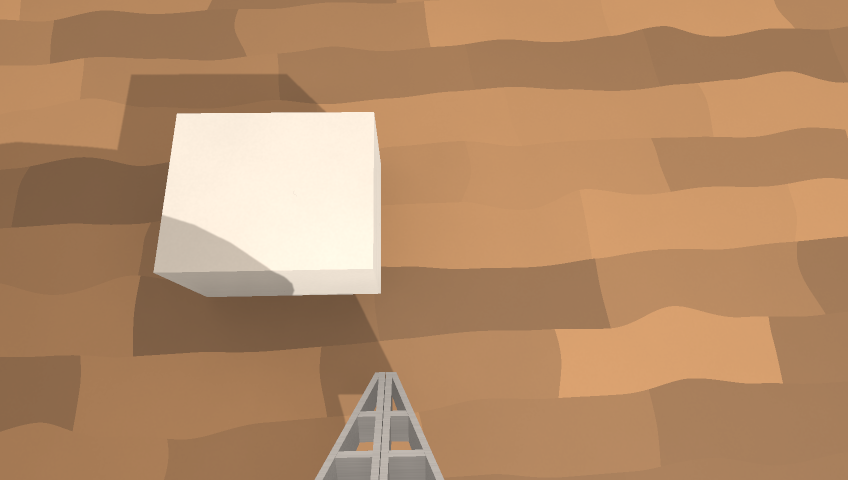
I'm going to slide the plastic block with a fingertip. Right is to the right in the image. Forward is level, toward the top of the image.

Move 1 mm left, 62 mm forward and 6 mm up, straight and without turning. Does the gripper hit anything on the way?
Yes

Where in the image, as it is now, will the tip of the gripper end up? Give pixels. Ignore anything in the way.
(386, 169)

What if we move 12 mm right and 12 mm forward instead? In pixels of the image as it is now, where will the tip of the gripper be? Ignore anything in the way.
(427, 337)
